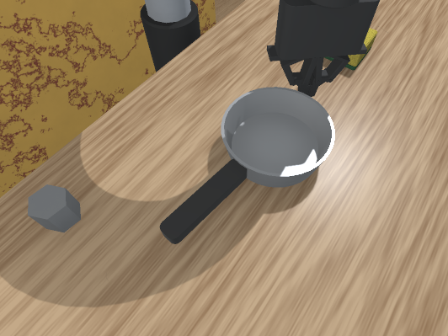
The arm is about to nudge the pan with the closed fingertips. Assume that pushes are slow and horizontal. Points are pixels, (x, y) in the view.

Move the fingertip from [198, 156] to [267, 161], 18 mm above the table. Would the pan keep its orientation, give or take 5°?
No

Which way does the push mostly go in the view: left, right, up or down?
right
